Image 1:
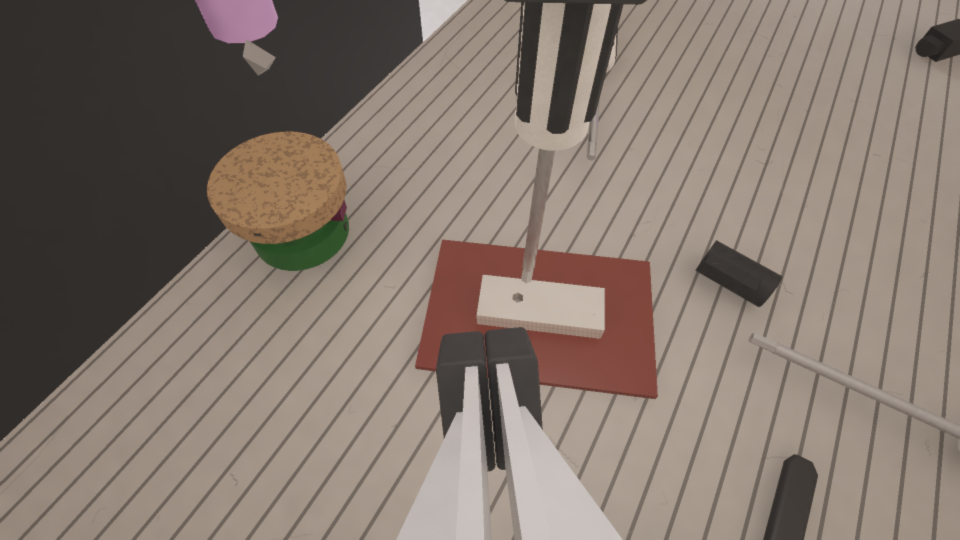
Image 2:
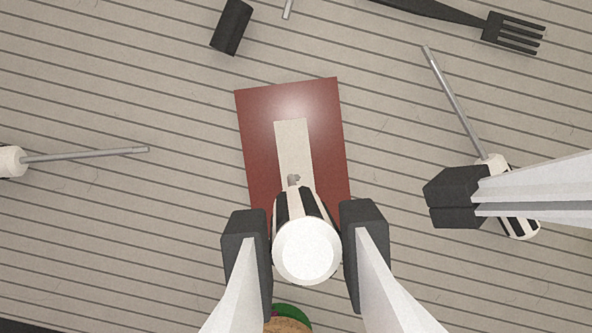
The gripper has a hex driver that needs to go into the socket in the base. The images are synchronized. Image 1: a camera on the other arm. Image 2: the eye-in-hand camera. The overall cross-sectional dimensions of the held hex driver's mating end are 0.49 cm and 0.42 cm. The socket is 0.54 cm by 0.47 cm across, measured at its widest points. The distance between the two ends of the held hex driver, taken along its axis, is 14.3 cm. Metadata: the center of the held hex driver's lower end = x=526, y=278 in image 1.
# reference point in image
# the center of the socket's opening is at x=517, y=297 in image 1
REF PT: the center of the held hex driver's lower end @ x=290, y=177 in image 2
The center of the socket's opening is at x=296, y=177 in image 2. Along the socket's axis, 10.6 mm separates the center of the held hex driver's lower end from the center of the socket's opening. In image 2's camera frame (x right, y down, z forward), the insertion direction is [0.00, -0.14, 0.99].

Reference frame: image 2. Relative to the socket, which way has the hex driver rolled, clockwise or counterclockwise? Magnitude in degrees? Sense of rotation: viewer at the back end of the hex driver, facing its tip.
0 degrees
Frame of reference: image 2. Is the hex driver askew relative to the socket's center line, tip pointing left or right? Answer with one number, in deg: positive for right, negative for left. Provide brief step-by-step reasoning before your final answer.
Tip at x=290, y=177
50 mm back along its center line: x=293, y=192
If it were straight, that would be at x=289, y=192
The difference has a component of 4.2 px right
At about 1.97 px/mm, that's 4.2 / 1.97 = 2.1 mm
Its back end leans asin(2.1 / 50) = 2° that way, so its tip points left
=> -2
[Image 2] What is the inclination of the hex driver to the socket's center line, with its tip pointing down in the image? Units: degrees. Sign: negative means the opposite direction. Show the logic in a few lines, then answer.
Tip at x=290, y=177
50 mm back along its center line: x=293, y=192
If it were straight, that would be at x=289, y=192
The difference has a component of 0.7 px up in the image
At about 1.94 px/mm, that's 0.7 / 1.94 = 0.4 mm
Its back end leans asin(0.4 / 50) = 0° that way
=> 0
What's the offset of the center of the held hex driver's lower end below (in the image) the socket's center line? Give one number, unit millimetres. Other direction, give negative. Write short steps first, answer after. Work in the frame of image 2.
Tip at x=290, y=177, socket at x=296, y=177
Gap along the axis ≈ 10.6 mm
Pushed straight in, it lands at x=290, y=174
Its miss has a component of 3.3 px up in the image
Scale that way ≈ 1.51 px/mm
Offset = 3.3 / 1.51 = 2.2 mm
=> -2.2
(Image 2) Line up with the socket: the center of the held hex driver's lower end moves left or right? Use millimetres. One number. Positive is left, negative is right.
-3.8
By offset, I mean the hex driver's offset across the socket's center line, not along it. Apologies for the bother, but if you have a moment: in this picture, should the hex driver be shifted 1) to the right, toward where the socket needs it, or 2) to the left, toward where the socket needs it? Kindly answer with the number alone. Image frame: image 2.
1
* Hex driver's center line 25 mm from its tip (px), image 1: x=531, y=246
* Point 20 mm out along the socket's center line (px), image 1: x=521, y=273
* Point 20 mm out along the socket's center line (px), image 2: x=296, y=183
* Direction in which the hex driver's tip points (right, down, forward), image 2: [-0.05, -0.13, 0.99]
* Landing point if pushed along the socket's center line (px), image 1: x=524, y=291
